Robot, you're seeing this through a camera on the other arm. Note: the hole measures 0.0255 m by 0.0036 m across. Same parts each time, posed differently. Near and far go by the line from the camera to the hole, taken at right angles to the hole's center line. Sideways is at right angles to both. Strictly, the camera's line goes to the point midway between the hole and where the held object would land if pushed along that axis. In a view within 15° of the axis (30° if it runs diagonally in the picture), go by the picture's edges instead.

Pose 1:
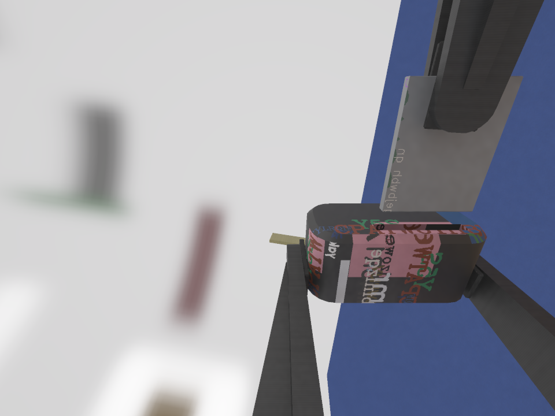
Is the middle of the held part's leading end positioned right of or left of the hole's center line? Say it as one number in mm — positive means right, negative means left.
0.0
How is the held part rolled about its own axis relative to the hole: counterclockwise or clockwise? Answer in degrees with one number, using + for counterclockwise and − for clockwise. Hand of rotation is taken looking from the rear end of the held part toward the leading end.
0
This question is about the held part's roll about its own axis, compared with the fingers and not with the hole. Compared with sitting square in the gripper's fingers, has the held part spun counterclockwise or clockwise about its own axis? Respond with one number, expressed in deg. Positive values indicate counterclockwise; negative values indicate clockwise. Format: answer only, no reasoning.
17
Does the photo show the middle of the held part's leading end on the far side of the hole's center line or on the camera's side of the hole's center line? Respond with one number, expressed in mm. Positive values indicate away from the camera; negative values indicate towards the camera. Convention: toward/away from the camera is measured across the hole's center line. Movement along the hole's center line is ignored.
-0.1
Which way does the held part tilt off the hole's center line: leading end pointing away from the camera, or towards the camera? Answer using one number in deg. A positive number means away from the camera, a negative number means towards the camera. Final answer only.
0
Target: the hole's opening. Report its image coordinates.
(420, 227)
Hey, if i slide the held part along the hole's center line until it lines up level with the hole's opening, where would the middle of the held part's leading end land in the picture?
(420, 227)

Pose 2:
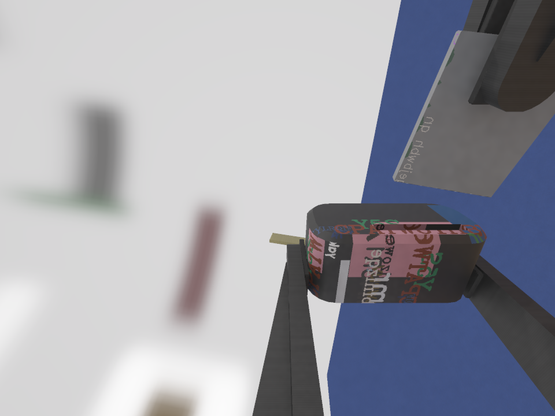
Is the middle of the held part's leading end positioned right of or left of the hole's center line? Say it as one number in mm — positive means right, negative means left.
1.9
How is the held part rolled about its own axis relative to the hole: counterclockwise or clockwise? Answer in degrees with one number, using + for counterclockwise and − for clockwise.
-9
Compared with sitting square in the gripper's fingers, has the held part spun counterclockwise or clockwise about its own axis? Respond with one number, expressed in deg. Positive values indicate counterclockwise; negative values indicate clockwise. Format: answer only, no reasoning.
-10
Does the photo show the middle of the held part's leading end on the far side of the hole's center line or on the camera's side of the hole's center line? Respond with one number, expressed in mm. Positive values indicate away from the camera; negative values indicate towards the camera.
1.4
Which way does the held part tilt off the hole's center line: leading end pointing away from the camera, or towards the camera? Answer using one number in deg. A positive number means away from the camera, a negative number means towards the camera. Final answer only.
7
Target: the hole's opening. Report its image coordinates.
(420, 227)
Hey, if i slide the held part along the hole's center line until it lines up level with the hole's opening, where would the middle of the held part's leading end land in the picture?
(428, 227)

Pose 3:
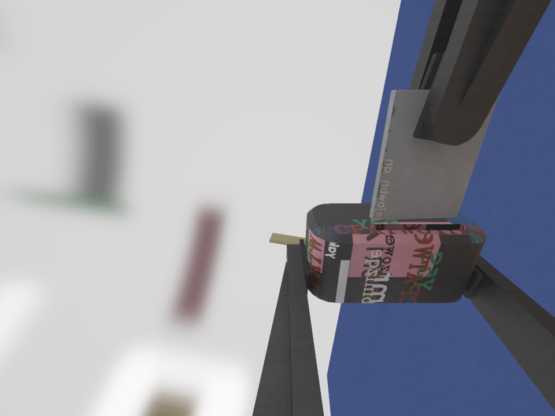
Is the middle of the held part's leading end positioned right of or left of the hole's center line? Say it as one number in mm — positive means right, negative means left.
-2.3
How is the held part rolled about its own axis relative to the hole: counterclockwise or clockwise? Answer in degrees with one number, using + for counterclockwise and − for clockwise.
4
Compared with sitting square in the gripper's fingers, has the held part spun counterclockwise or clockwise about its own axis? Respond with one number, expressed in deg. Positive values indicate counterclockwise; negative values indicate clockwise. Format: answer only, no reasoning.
4
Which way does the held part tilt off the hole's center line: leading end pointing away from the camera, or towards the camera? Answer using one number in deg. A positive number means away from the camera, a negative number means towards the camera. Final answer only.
0
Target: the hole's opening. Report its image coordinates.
(420, 227)
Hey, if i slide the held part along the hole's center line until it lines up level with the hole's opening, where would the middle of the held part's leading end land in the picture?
(410, 225)

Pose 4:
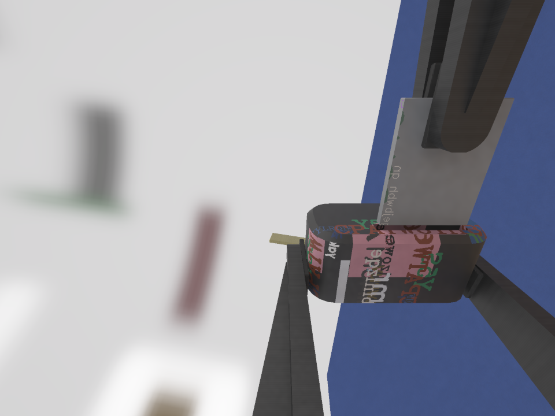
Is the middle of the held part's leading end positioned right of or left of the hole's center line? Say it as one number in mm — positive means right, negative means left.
0.0
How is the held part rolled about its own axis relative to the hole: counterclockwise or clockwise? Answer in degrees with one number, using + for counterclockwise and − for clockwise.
0
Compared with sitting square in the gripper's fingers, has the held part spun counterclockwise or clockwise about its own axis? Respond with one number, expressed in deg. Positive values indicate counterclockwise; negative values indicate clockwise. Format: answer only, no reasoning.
0
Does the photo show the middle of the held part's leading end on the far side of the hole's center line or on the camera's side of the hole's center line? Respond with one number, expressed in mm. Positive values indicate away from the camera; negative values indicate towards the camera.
0.0
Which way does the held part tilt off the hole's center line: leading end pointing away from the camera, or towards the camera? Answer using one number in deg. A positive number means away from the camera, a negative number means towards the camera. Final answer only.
0
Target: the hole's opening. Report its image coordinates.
(420, 227)
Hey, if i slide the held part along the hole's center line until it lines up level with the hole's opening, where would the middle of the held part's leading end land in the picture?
(420, 227)

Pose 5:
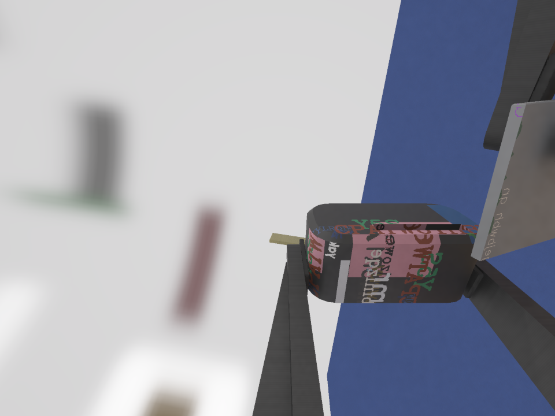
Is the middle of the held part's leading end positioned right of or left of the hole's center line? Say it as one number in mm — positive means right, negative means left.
19.4
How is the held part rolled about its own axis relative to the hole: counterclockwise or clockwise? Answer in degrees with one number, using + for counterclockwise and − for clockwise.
17
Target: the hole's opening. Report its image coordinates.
(420, 227)
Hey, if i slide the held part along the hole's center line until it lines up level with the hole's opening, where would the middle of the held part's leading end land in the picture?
(512, 251)

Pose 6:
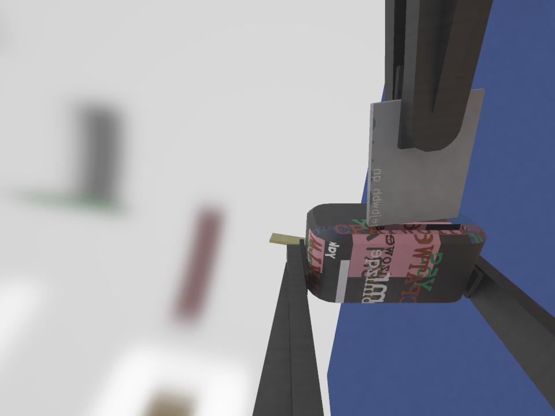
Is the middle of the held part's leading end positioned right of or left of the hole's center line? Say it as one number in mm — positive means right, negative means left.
-2.6
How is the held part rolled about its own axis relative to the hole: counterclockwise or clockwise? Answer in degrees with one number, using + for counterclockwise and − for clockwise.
0
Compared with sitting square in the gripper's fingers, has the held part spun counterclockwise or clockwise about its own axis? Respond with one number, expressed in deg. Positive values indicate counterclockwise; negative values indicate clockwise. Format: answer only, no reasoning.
0
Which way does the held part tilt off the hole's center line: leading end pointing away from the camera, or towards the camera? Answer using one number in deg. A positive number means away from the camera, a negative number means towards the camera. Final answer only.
4
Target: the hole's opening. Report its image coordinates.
(420, 227)
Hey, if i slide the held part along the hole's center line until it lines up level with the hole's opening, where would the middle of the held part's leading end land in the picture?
(409, 226)

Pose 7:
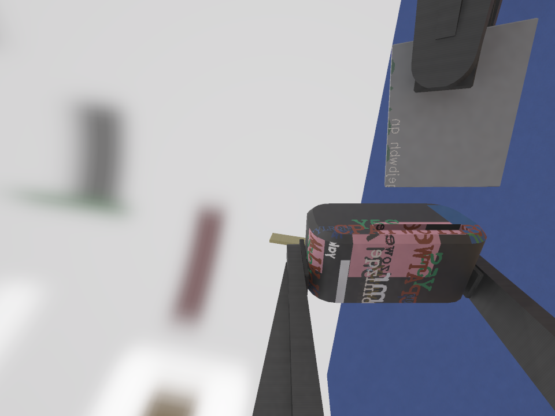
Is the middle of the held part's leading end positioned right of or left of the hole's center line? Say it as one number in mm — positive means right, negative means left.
1.2
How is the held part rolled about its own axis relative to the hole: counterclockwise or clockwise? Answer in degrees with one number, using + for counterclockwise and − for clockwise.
-19
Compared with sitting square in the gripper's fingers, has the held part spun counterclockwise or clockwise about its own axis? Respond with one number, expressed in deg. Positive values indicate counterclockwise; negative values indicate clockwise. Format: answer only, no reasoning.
22
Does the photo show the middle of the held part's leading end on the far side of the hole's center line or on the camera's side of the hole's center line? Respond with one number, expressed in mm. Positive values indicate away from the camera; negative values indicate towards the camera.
-2.2
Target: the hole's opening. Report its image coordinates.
(420, 227)
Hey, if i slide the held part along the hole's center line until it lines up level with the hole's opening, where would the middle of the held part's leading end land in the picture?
(423, 231)
